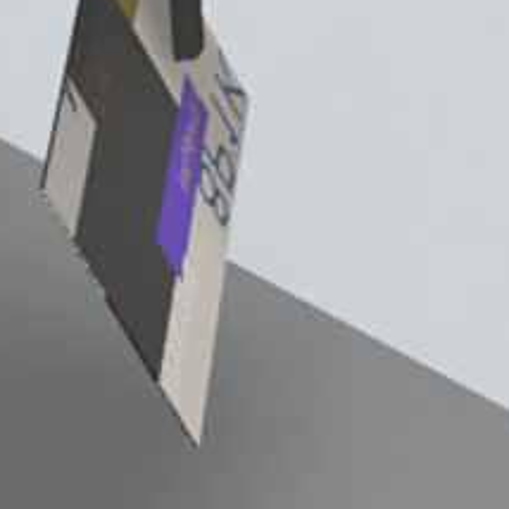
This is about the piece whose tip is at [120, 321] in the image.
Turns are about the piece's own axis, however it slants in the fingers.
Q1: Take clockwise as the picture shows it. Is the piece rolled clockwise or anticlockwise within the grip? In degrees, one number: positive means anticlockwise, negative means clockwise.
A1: 15
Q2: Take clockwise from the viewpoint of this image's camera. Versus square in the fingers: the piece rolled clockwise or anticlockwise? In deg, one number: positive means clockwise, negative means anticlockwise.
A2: -15
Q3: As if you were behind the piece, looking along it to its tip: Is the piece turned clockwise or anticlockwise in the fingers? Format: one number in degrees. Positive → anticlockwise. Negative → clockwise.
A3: -15
